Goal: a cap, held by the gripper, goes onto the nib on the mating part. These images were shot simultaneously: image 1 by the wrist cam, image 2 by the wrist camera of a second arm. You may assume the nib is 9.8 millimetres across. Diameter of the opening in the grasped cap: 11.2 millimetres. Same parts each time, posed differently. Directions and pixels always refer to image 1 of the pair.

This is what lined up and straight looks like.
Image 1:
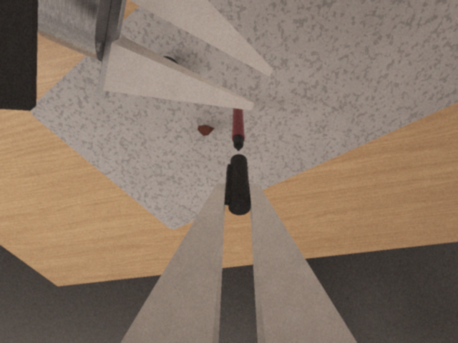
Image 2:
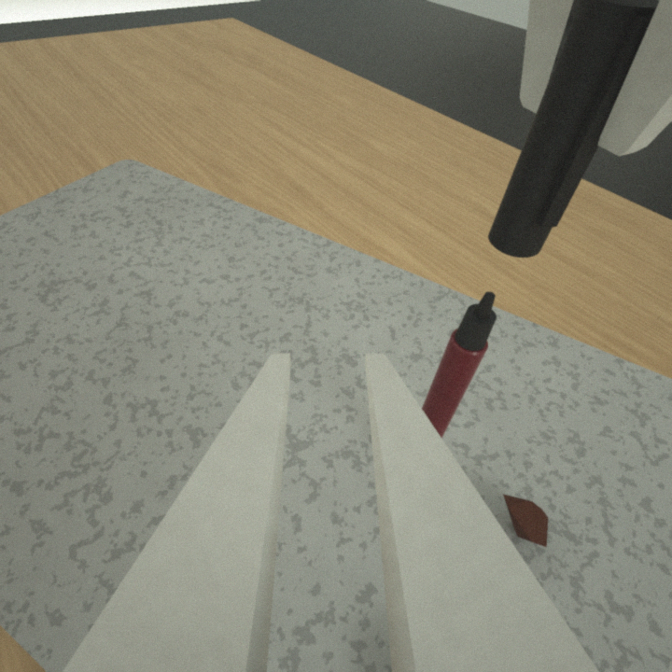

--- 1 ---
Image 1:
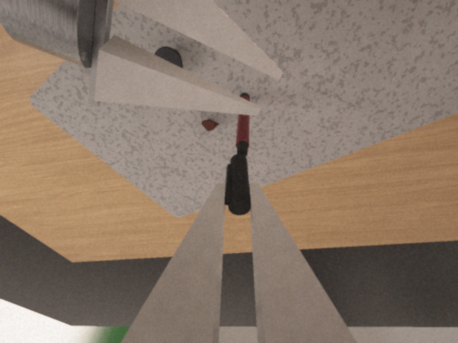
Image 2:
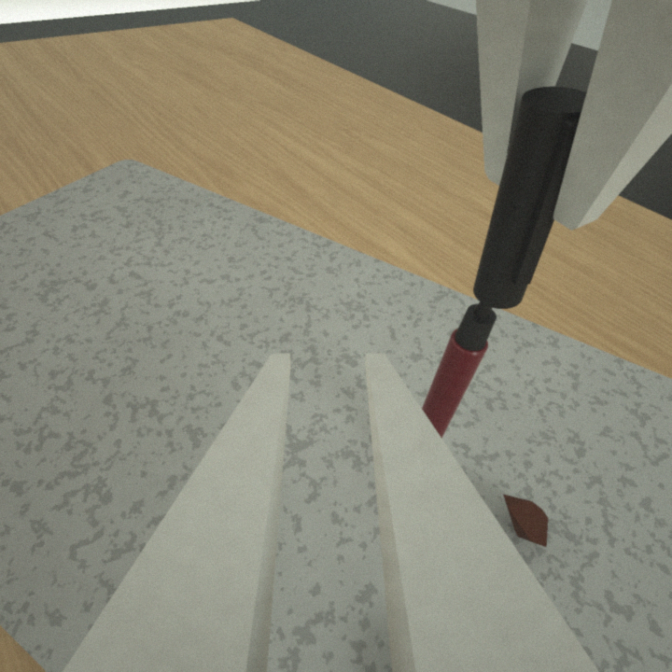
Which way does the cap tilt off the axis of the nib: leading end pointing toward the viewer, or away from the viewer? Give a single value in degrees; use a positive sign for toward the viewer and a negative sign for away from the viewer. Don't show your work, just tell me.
-6.4
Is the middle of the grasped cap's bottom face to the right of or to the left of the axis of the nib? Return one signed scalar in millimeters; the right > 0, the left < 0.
-2
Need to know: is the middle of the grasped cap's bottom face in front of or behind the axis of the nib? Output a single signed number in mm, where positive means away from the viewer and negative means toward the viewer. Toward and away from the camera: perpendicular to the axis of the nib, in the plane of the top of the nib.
-1
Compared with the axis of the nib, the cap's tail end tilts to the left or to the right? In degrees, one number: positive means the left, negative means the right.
-2.5
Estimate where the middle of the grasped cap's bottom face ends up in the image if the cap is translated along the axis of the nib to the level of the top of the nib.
(238, 158)
